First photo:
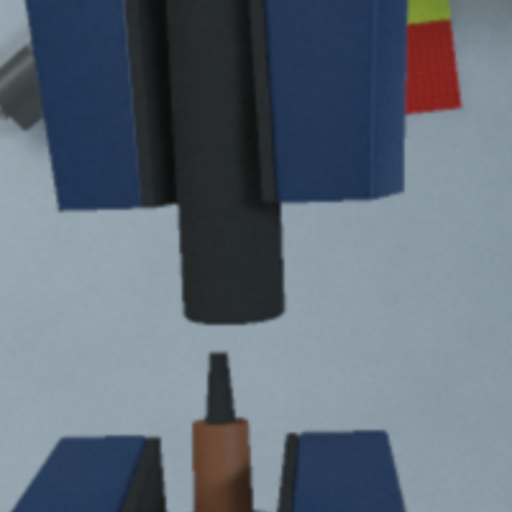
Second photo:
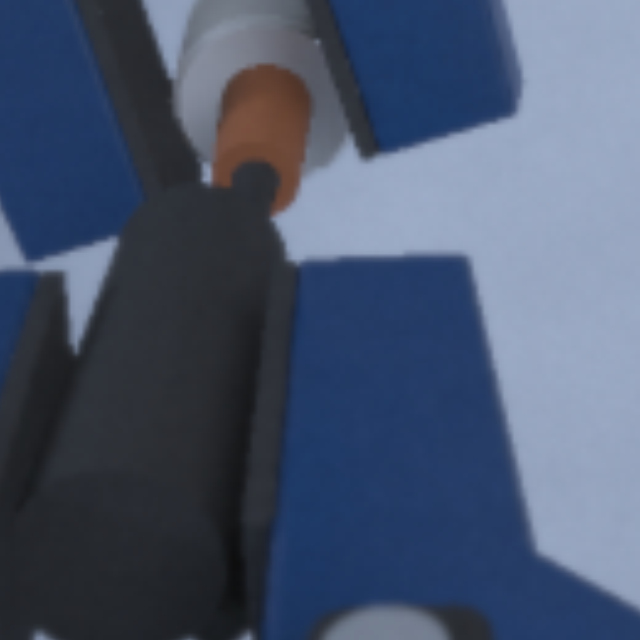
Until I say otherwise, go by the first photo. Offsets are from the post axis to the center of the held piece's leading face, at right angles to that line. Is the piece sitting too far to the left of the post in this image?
No
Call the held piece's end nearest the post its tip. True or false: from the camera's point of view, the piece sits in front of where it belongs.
True
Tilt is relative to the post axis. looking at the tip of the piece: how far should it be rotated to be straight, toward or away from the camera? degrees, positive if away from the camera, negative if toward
-6°
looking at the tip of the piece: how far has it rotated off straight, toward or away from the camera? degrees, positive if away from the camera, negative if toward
+6°
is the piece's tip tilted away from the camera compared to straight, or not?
yes
